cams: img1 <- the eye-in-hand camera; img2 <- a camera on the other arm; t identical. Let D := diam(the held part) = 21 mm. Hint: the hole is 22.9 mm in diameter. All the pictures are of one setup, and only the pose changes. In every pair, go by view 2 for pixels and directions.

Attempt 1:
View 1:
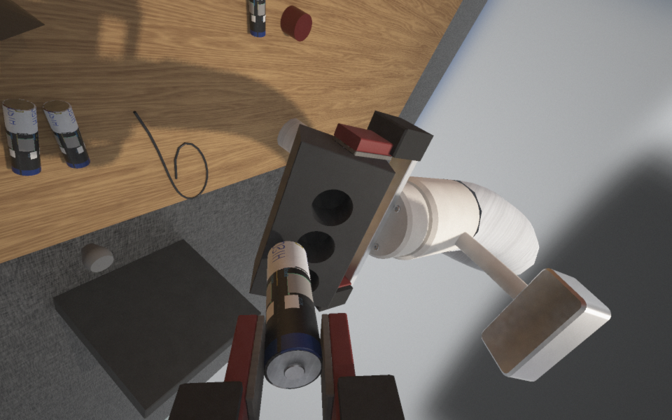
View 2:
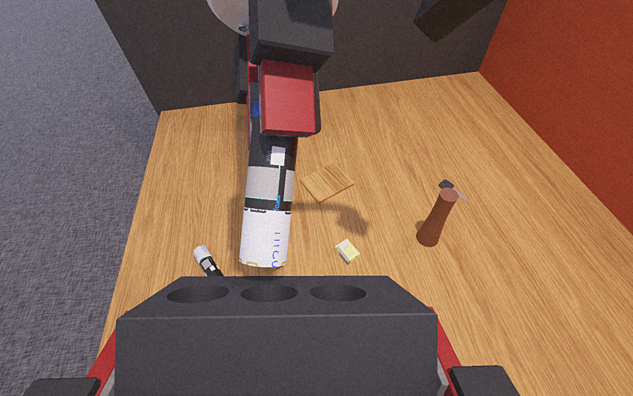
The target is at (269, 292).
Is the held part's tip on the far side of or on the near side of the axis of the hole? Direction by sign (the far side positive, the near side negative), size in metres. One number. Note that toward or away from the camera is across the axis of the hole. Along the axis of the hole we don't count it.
+0.016
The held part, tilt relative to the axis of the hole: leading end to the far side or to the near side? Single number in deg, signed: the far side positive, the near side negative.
+2
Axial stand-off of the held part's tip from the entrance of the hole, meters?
0.009 m

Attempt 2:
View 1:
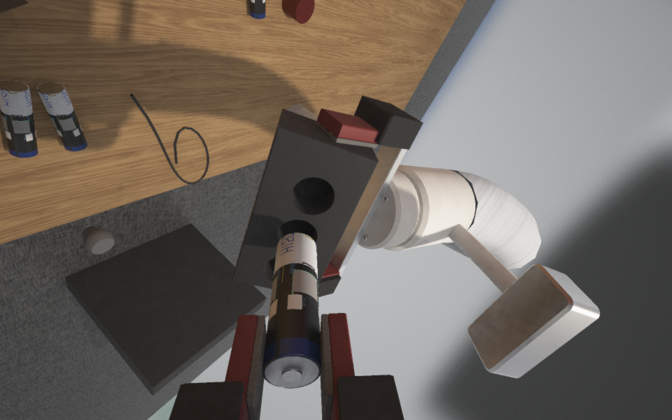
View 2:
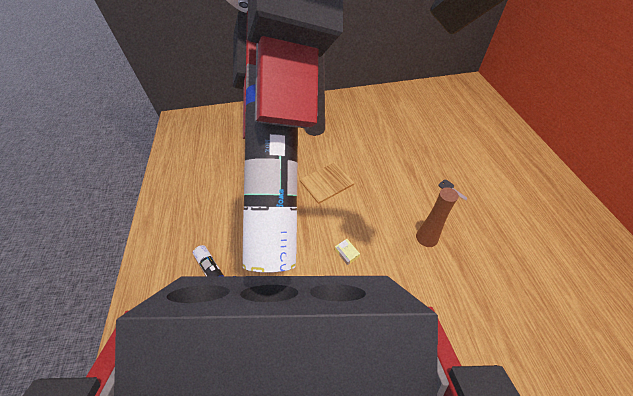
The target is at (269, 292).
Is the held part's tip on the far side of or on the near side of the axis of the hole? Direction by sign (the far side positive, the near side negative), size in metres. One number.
0.000
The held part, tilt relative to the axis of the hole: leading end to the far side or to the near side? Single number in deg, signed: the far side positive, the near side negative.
0
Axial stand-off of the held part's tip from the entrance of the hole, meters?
0.010 m

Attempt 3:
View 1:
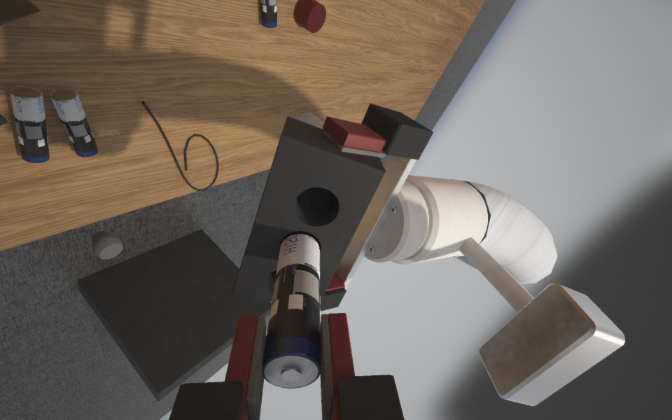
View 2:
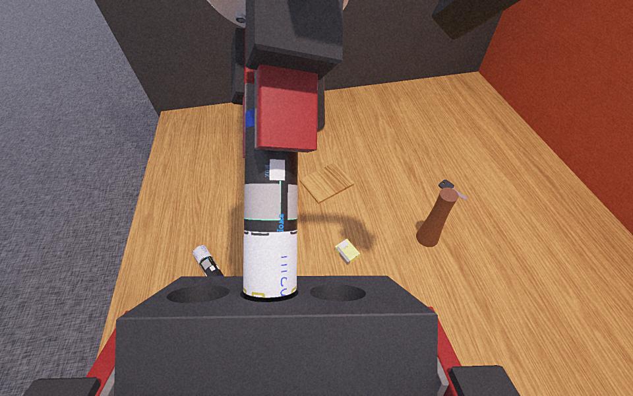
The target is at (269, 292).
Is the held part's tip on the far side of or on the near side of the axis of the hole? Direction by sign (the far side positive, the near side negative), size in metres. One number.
0.000
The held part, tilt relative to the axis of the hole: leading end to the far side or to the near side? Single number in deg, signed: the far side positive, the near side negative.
0
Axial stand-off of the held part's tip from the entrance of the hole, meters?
0.001 m

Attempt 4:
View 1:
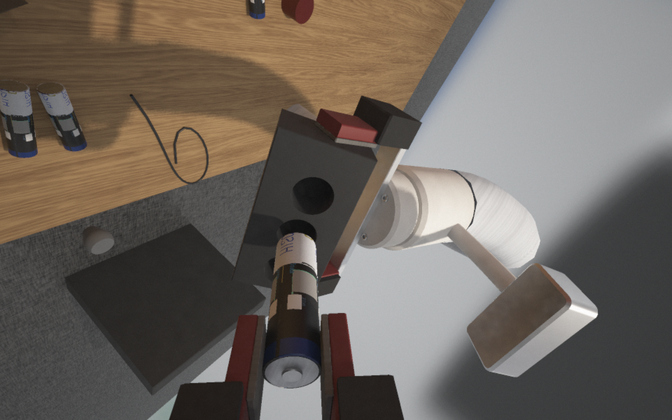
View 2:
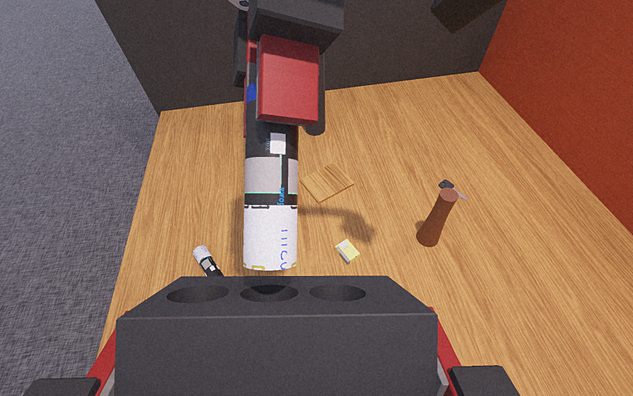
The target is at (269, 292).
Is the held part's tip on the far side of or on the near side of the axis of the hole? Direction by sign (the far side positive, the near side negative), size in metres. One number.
0.000
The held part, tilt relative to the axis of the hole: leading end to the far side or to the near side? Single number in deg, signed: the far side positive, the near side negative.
0
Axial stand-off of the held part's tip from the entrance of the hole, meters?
0.011 m
